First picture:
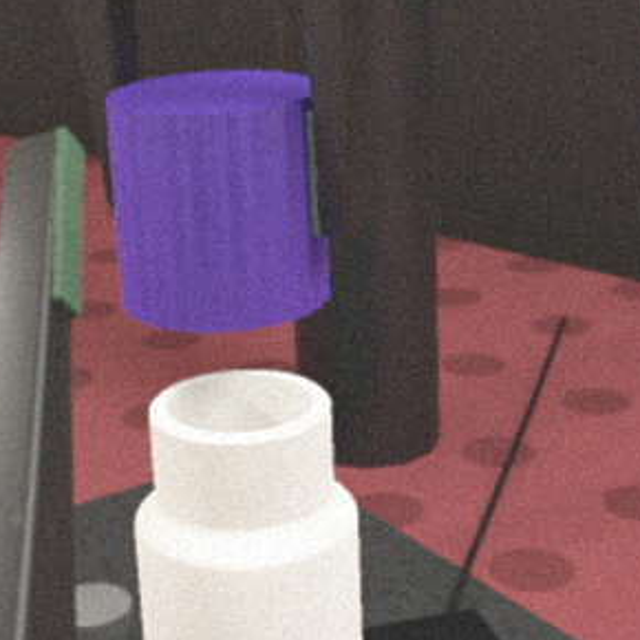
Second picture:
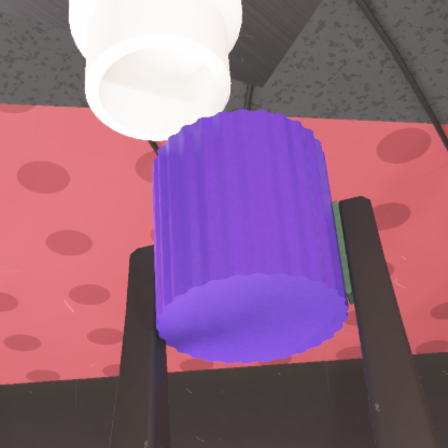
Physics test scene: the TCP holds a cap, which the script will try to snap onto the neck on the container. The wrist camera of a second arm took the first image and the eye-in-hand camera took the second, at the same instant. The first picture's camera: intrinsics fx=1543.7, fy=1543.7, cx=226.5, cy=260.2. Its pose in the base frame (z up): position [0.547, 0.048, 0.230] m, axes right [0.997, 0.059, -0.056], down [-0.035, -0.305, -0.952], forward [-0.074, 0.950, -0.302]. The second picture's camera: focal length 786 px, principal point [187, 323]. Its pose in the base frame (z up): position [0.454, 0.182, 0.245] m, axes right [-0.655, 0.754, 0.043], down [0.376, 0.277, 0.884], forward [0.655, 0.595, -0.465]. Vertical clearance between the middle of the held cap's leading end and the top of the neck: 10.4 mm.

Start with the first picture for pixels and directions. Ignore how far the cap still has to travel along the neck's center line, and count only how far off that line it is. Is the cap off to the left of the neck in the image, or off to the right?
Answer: It's off to the left.

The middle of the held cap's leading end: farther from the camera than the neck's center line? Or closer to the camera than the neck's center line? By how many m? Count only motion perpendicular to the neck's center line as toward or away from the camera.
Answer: 0.016 m farther

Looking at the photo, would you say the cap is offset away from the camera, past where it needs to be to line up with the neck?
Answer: Yes
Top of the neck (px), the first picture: [239, 402]
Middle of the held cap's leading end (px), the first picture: [225, 296]
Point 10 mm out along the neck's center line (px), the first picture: [235, 336]
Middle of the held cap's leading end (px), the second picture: [238, 169]
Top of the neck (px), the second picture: [158, 93]
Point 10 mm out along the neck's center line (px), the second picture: [159, 137]
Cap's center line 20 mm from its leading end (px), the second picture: [246, 264]
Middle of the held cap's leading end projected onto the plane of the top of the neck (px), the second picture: [234, 125]
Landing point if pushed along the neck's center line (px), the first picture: [229, 361]

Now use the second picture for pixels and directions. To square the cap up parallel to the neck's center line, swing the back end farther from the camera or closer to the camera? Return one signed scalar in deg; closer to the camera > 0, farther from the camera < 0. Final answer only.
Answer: 0

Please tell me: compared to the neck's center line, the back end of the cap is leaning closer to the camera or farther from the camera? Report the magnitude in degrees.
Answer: 0 deg
